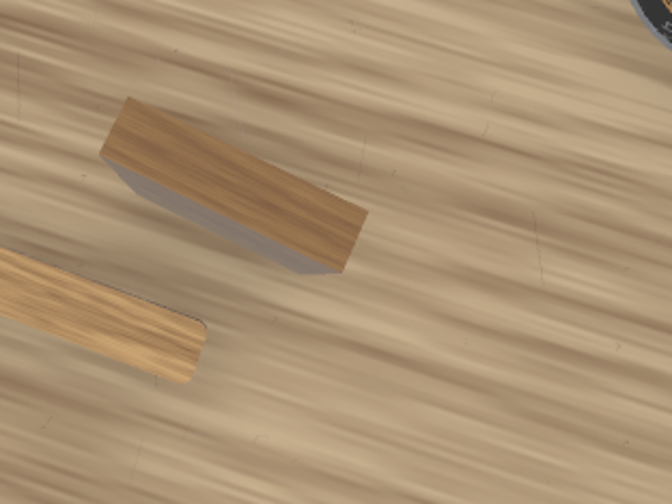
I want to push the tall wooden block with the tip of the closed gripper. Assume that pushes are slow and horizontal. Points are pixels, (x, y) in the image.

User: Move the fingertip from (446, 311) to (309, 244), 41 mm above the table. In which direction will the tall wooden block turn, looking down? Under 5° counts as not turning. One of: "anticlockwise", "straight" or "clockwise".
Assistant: straight

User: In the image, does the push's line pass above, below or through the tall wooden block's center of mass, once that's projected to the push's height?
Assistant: Through it

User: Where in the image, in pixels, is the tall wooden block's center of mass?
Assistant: (229, 201)

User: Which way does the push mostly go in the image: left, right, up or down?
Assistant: left
